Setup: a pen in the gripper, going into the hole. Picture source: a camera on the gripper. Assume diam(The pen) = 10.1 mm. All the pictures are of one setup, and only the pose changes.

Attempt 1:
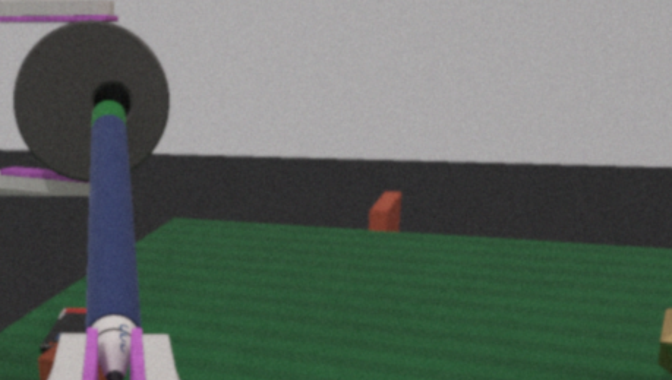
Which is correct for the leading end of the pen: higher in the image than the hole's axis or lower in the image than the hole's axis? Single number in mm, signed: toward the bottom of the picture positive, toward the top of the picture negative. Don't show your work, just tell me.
2.9
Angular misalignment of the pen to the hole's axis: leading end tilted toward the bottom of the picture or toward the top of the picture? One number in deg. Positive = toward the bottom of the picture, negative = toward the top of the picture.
-14
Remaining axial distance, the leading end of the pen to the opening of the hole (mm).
Unclear when looking along the axis: roughly 0 to 21 mm. A side view would help.

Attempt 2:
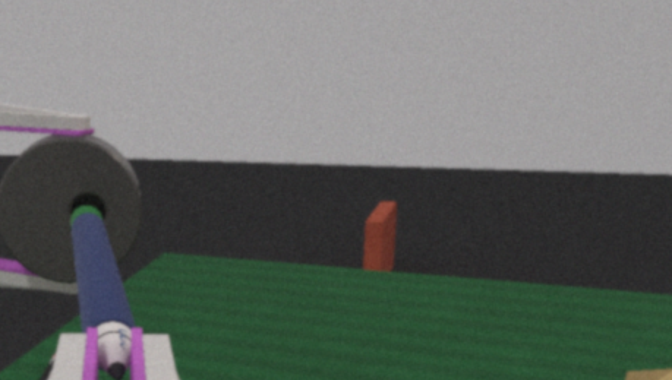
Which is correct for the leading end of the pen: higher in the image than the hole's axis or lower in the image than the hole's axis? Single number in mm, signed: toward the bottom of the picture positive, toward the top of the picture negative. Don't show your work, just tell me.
-0.1
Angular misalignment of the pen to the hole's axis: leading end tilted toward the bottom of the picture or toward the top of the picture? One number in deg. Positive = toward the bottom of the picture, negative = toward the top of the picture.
1
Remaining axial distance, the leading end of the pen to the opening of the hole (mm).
Unclear when looking along the axis: roughly 0 to 25 mm. A side view would help.

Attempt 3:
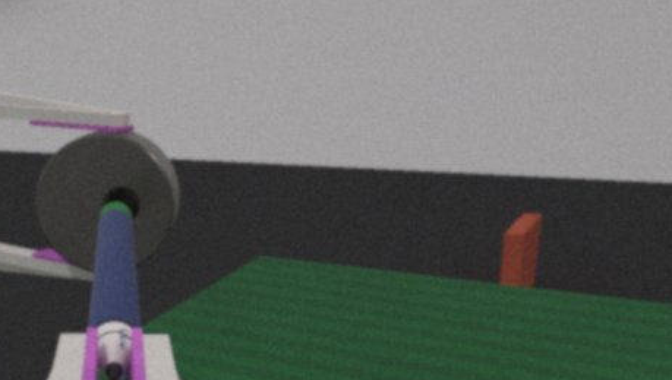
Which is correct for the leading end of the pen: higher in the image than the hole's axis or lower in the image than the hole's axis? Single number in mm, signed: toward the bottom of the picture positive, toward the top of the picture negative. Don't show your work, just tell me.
-1.0
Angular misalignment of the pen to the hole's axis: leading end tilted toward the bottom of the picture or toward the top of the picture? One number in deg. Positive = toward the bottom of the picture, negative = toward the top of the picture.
0
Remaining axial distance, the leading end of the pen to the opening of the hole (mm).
Unclear when looking along the axis: roughly 7 to 37 mm. A side view would help.
